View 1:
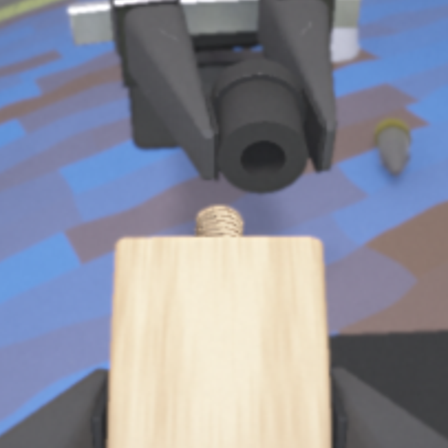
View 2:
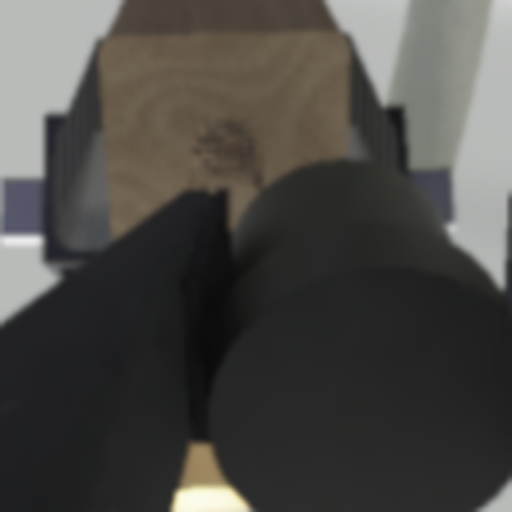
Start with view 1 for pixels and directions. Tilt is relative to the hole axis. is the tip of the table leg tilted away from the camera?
no
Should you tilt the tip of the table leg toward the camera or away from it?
away
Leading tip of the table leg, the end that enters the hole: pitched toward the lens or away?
Toward the lens
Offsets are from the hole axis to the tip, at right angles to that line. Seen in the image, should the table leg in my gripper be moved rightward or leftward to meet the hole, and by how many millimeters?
Rightward, 9 mm
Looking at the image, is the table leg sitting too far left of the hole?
Yes
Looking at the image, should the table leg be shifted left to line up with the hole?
No
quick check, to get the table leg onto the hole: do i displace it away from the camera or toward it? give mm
away from the camera, 6 mm
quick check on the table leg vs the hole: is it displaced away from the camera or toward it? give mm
toward the camera, 6 mm
